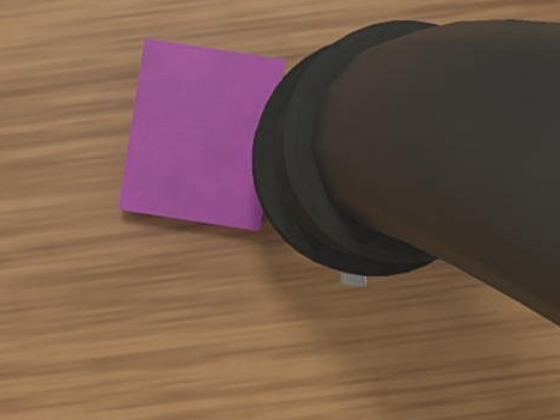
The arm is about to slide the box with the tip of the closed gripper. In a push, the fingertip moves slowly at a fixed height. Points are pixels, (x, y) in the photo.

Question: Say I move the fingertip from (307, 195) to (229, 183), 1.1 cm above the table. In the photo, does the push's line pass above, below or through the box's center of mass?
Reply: Below it

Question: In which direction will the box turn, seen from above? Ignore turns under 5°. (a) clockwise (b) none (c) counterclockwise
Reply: a
